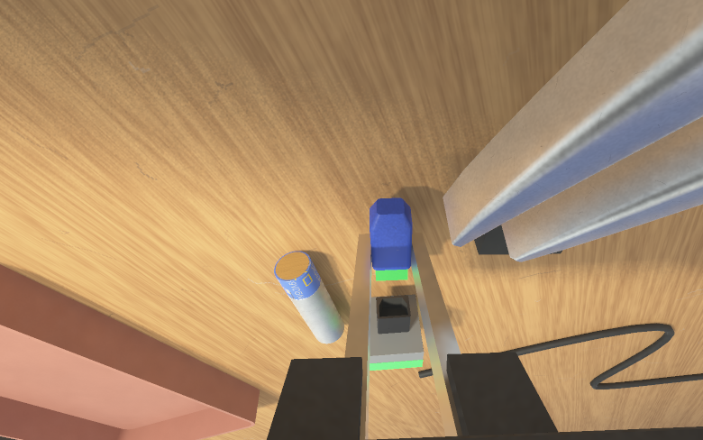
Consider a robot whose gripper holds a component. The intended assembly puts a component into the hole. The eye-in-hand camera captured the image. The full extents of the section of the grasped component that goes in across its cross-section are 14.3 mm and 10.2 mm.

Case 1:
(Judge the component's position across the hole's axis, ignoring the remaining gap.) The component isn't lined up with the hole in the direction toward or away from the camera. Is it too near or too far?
Too near
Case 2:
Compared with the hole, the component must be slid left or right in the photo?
Right
